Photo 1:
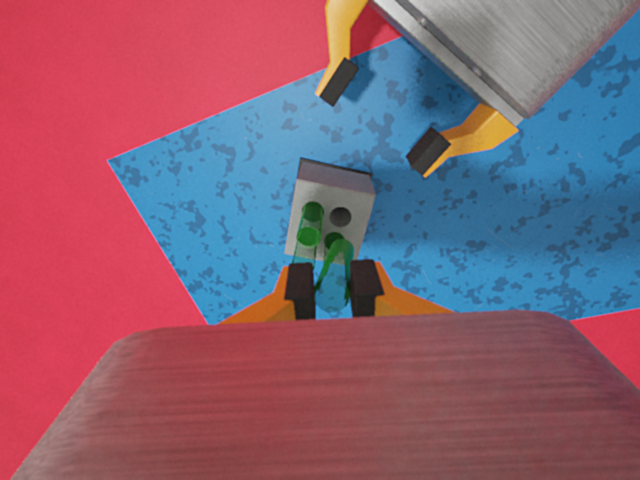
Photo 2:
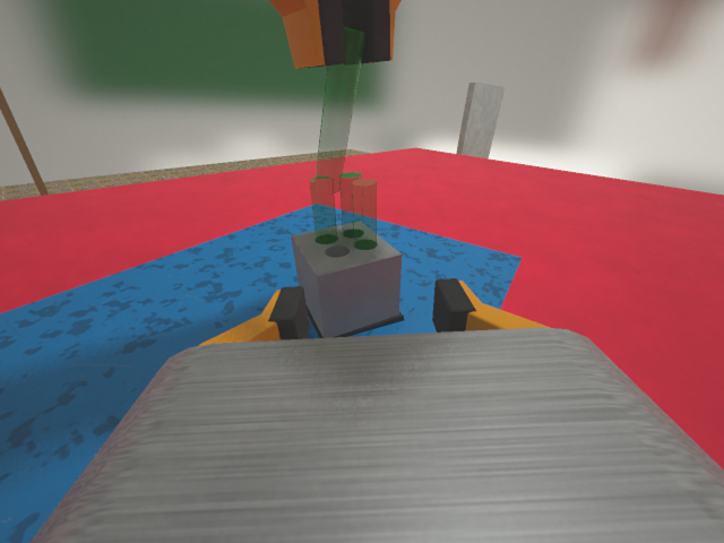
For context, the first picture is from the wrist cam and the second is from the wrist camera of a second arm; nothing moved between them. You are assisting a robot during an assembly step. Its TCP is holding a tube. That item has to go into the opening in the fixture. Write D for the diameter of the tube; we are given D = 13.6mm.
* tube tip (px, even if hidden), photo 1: [342, 250]
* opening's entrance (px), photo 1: [340, 217]
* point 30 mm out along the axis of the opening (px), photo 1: [341, 237]
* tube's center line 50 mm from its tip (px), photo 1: [335, 278]
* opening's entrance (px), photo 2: [337, 251]
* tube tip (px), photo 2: [327, 188]
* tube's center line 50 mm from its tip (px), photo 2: [341, 82]
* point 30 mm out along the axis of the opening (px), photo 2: [333, 202]
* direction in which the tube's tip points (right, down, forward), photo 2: [-0.19, 0.76, 0.63]
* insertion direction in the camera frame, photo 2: [0.03, 0.86, 0.51]
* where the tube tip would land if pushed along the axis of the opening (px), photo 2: [332, 248]
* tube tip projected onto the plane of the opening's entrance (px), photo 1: [341, 223]
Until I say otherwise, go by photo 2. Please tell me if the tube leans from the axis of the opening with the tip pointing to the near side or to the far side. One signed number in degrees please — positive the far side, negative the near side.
11
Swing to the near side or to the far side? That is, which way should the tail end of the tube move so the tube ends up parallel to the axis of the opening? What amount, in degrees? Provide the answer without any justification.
far side, 11°
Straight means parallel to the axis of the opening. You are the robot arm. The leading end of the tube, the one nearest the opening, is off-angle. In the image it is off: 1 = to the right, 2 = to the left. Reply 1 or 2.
2
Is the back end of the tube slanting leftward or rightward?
It slants rightward.
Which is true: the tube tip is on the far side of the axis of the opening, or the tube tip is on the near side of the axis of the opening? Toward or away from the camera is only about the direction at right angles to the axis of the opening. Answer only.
far side
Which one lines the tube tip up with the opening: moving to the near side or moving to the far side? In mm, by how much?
near side, 4 mm
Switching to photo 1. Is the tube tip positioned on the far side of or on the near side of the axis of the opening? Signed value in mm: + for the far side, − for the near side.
5
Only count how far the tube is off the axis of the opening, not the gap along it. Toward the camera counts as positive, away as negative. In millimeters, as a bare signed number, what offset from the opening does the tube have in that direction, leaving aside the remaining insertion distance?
-5
